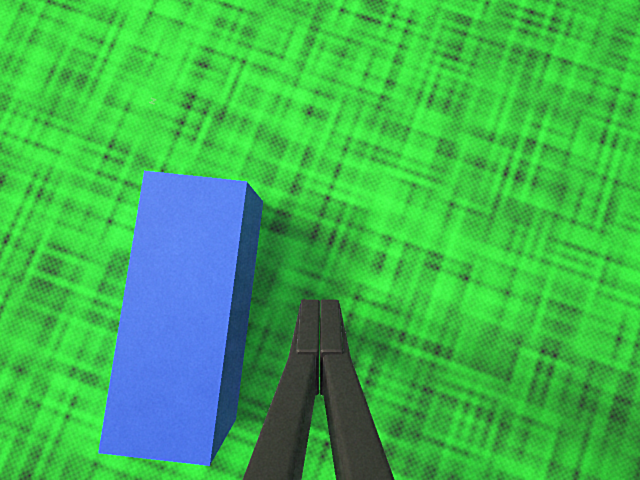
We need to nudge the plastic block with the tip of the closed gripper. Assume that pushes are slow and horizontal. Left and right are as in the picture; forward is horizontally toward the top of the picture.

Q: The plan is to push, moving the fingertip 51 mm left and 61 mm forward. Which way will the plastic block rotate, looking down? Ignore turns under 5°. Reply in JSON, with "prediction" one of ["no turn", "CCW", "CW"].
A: {"prediction": "CCW"}

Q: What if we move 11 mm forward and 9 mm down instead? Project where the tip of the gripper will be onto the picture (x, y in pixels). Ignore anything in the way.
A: (320, 289)

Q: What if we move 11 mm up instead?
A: (319, 324)

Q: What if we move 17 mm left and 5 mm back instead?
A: (276, 332)
